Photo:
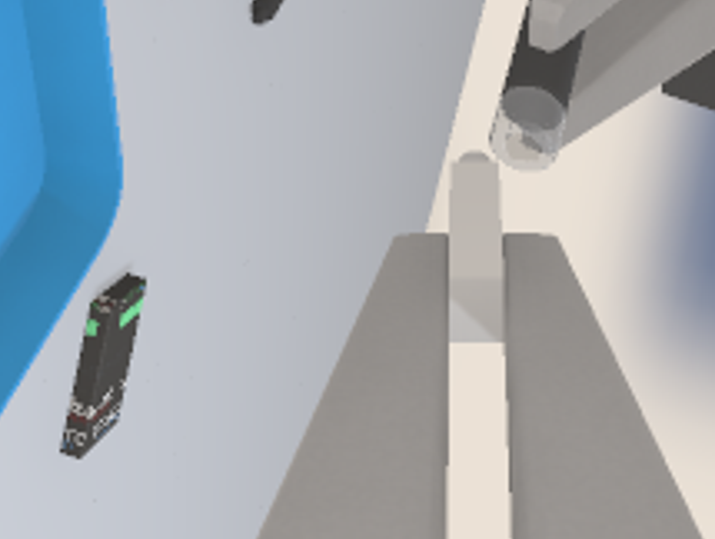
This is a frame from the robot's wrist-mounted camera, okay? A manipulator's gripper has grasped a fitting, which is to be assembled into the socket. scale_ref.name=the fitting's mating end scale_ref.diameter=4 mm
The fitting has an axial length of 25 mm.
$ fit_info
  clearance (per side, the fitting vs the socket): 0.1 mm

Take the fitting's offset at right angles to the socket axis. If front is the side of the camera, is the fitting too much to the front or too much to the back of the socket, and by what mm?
Too much to the back, 1 mm.
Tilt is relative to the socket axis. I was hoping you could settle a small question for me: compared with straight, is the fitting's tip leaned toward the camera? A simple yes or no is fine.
No
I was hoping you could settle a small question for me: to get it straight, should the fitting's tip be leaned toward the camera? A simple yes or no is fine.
Yes
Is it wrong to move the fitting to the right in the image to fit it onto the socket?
No
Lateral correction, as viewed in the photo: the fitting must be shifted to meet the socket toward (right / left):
Right
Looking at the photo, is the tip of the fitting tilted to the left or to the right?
To the left.
